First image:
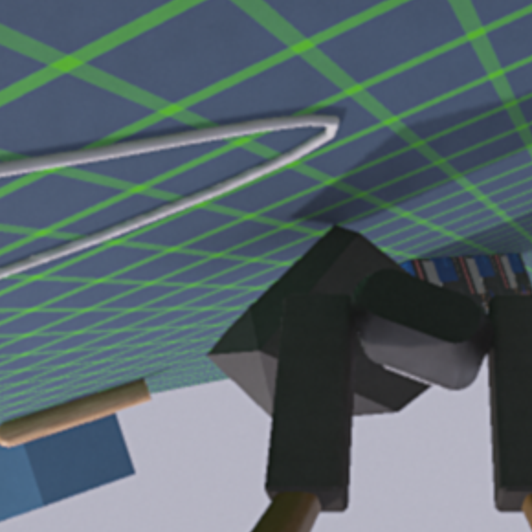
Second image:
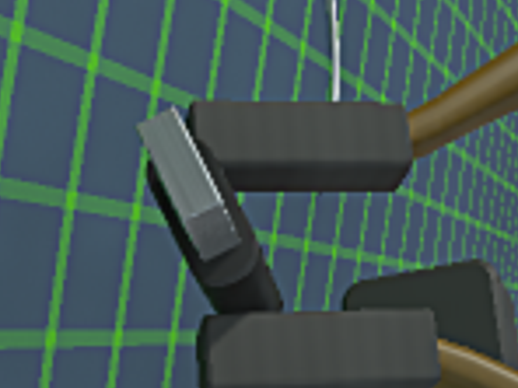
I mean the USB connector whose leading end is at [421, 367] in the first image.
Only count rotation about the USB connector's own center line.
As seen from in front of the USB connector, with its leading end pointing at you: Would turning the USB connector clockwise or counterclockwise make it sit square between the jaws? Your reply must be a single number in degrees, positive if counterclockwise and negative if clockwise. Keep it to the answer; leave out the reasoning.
-21
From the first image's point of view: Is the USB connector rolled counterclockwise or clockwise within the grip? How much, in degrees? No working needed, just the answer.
clockwise, 21 degrees
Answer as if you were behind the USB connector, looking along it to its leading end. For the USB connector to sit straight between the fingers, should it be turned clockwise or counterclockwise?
counterclockwise
